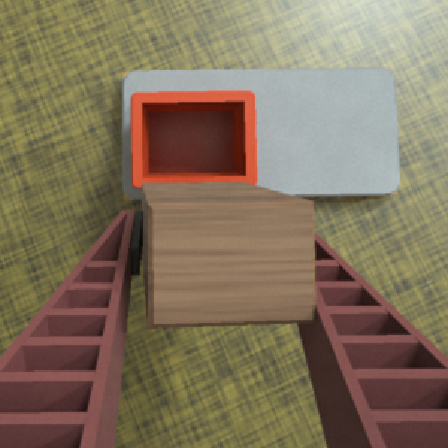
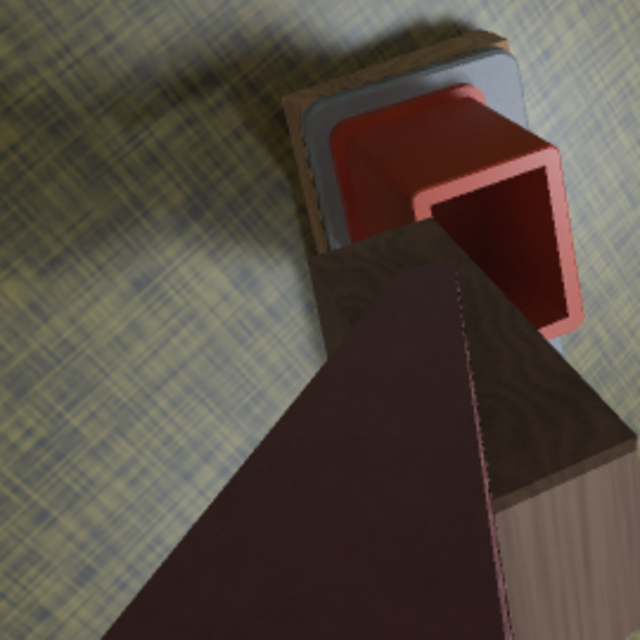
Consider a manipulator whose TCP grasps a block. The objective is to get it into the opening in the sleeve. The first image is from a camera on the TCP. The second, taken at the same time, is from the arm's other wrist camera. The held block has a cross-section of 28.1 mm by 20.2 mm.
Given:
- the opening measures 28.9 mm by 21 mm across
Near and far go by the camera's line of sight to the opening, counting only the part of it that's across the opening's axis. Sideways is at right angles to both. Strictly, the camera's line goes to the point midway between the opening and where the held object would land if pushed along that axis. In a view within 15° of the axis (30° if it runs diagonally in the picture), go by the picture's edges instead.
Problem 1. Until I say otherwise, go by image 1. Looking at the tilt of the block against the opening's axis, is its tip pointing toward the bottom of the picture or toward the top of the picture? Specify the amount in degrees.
Up, 0.5 degrees

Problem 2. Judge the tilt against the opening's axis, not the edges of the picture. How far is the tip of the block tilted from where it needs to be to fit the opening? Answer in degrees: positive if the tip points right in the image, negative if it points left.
-4.8°

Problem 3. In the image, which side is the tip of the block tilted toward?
Left

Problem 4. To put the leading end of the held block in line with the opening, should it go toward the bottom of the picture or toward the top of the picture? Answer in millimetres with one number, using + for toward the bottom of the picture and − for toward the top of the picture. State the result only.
-22.0

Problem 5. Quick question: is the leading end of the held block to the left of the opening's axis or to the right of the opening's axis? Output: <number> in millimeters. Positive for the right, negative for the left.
-0.1

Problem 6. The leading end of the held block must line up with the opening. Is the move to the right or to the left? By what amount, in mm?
Right, 0.1 mm

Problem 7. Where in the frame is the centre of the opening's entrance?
(193, 139)

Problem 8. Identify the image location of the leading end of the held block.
(193, 219)

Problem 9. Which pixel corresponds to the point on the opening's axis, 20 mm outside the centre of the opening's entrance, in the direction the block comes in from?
(196, 136)

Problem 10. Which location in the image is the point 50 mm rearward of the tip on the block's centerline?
(223, 253)

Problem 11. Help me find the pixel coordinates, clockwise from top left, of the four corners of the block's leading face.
(145, 186), (240, 185), (241, 252), (145, 254)

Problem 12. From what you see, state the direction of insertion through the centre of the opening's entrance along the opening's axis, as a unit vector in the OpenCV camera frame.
[0.00, 0.07, 1.00]

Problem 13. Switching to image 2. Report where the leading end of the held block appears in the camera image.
(381, 311)

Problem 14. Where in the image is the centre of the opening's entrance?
(502, 263)

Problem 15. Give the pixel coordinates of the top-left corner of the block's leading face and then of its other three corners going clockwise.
(312, 259), (424, 221), (445, 359), (340, 400)

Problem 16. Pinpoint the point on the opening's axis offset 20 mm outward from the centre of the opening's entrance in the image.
(562, 314)

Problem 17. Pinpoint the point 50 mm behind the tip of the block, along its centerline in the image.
(531, 517)

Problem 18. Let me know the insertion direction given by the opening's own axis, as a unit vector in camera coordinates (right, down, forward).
[-0.42, -0.23, 0.88]

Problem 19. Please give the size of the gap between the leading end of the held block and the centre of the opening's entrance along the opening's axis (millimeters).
1.3 mm

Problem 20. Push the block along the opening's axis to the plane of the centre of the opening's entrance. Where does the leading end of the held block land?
(378, 308)

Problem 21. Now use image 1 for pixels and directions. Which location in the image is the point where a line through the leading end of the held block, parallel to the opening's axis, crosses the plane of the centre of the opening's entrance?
(193, 218)
